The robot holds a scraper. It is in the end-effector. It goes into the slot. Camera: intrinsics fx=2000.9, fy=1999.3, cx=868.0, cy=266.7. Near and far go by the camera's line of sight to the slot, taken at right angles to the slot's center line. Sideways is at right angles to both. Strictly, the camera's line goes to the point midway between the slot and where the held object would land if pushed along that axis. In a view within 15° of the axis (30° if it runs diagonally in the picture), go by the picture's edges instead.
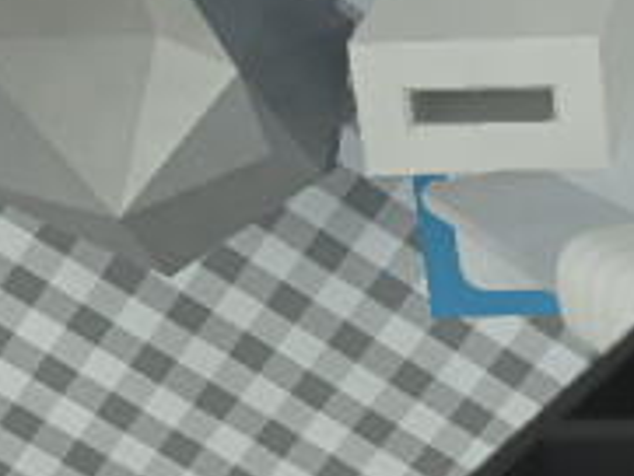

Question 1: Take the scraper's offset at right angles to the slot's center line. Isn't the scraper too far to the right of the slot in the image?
Yes
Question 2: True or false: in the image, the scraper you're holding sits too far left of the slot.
False
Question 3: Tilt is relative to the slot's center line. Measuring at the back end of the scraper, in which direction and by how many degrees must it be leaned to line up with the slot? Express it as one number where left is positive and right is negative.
+16°
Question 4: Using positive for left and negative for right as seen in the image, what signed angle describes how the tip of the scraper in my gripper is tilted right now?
16°
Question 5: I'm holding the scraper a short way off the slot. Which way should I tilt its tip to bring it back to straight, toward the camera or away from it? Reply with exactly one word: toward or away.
toward
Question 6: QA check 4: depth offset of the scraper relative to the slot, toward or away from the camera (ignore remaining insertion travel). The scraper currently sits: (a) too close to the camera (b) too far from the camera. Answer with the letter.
b
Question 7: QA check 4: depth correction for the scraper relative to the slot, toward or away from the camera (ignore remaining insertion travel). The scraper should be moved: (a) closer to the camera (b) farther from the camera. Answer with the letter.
a
